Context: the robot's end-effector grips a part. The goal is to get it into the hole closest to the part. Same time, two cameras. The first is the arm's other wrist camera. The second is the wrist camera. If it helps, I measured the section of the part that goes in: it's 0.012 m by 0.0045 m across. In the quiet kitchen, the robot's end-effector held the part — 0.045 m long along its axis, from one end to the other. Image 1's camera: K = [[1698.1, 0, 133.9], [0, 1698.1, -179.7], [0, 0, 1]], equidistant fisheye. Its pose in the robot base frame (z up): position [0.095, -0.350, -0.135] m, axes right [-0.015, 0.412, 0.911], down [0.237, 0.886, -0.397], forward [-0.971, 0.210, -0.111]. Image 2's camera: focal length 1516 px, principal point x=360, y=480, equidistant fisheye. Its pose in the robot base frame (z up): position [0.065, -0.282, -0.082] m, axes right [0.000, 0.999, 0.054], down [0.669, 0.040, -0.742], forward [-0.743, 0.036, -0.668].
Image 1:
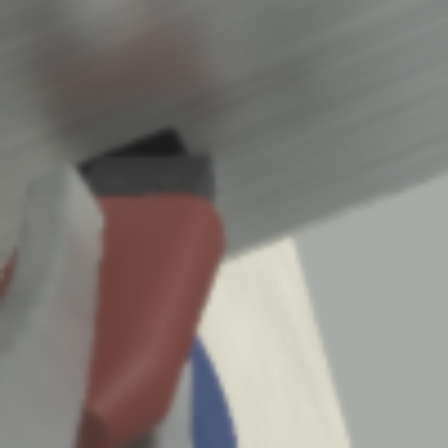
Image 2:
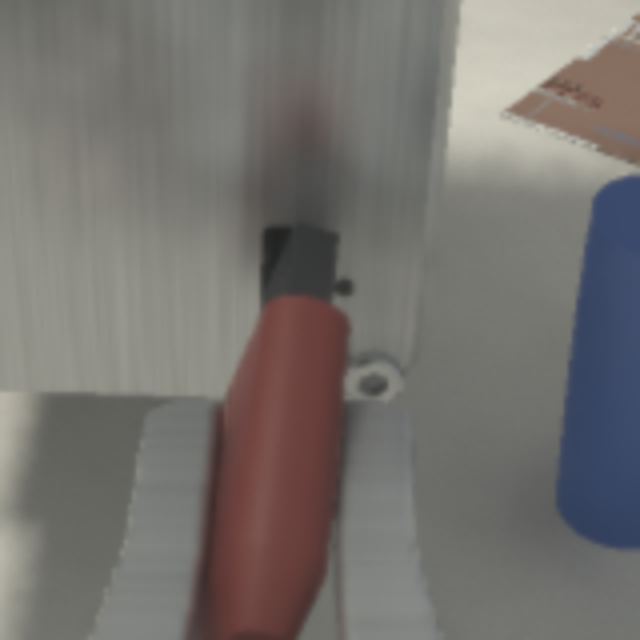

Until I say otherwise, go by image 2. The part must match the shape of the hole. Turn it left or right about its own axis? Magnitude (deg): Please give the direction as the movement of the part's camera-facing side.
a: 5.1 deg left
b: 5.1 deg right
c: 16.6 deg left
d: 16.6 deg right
c

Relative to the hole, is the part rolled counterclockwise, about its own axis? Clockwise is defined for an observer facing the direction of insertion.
no

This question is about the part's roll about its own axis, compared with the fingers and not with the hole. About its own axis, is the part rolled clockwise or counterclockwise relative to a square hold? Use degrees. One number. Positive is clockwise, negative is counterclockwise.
19.3

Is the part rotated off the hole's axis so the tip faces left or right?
right

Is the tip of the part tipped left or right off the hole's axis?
right

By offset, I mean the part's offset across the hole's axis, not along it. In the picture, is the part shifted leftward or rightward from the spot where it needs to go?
It's shifted rightward.

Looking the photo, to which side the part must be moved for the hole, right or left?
Left

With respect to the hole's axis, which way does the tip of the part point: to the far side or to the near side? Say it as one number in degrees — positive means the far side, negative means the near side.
-11.1

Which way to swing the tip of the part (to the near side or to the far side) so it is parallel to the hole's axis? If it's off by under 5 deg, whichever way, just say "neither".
far side

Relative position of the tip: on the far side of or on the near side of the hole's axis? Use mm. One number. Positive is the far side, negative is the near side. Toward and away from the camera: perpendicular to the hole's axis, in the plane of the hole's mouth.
-3.1

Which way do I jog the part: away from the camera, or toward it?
away
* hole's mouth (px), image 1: x=124, y=174
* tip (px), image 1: x=155, y=175
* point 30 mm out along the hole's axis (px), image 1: x=117, y=327
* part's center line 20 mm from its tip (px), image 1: x=110, y=275
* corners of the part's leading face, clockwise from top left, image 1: x=94, y=157, x=211, y=153, x=217, y=193, x=100, y=196
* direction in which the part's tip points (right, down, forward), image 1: [0.21, -0.26, 0.94]
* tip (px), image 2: x=299, y=266
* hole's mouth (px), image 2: x=291, y=284
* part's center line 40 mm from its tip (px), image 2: x=254, y=614
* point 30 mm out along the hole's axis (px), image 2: x=278, y=487
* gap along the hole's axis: 1.3 mm
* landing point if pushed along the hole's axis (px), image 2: x=300, y=259
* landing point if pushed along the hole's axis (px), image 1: x=155, y=170

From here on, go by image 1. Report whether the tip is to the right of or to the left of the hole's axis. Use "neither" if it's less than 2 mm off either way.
right

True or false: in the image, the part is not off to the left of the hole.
True
